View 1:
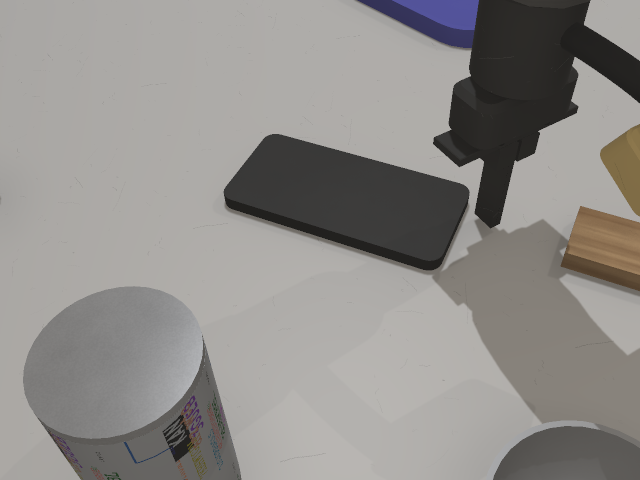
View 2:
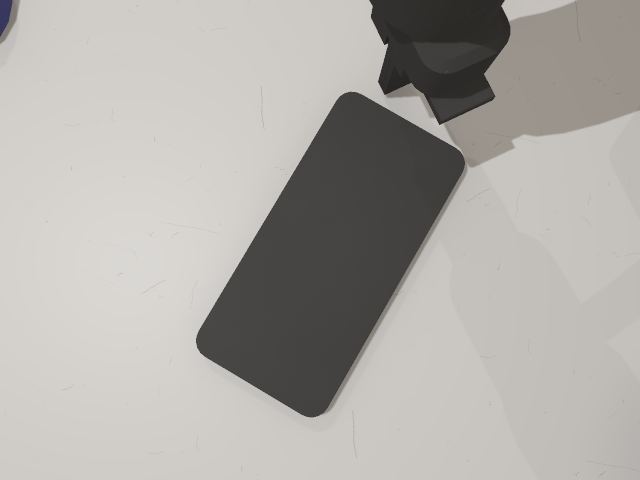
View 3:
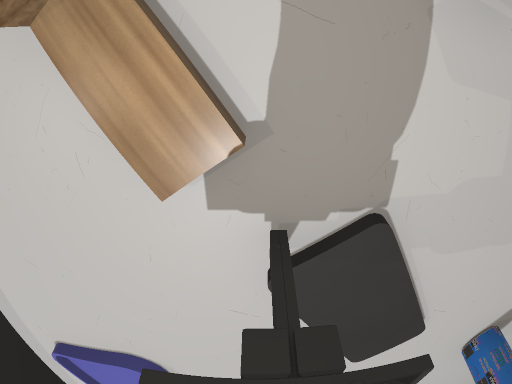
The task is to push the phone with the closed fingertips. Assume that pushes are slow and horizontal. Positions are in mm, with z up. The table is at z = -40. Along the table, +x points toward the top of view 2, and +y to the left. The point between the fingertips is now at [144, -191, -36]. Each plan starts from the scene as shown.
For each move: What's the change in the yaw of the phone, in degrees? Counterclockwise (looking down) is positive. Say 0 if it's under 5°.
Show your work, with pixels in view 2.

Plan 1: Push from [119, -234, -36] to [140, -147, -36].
Center of mass: [332, 251]
Path: [477, 127] to [313, 89]
Looking along the push, its line passes 82 mm right of the center of mass.
Pushing on the right turns it counterclockwise.
Answer: 13

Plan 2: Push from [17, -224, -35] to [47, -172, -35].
Center of mass: [332, 251]
Path: [461, 320] to [361, 262]
Looking along the push, its line passes 3 mm right of the center of mass.
That leaves almost no lever to turn it.
Answer: 0

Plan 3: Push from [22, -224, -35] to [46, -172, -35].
Center of mass: [332, 251]
Path: [461, 311] to [362, 264]
The line of the push goes through the center of mass.
That leaves almost no lever to turn it.
Answer: 0
